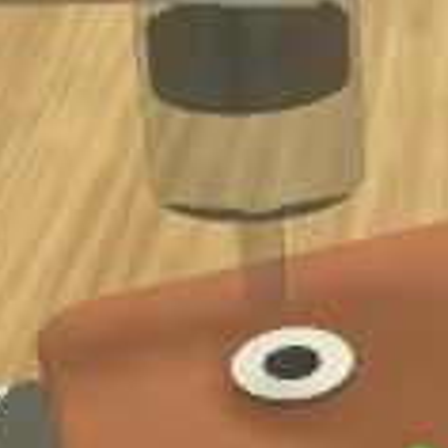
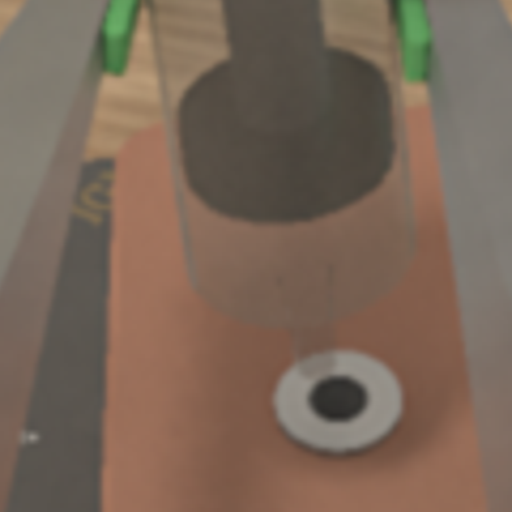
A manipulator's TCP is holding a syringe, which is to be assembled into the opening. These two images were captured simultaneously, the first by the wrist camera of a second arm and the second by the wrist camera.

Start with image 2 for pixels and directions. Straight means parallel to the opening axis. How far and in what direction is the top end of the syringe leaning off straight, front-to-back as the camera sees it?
3° away from the camera

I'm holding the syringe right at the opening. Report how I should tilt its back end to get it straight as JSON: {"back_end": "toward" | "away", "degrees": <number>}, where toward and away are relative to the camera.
{"back_end": "toward", "degrees": 3}

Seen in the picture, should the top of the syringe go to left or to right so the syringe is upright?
right

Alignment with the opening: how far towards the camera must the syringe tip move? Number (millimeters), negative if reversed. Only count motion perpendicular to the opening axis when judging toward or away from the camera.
-2
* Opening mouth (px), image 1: (292, 362)
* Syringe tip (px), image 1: (265, 302)
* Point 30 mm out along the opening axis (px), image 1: (267, 121)
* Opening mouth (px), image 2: (338, 398)
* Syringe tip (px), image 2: (315, 363)
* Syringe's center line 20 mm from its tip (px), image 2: (296, 205)
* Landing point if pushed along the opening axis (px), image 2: (316, 412)
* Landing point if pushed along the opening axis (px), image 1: (271, 353)
